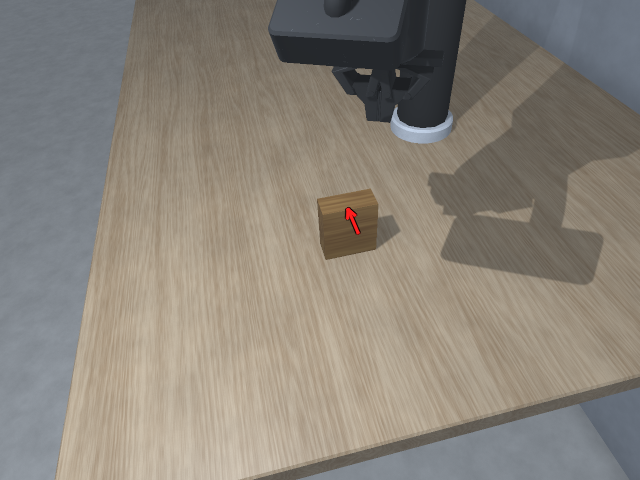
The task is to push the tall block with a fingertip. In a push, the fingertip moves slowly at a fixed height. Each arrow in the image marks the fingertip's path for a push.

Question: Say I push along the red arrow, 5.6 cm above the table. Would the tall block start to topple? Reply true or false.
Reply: true
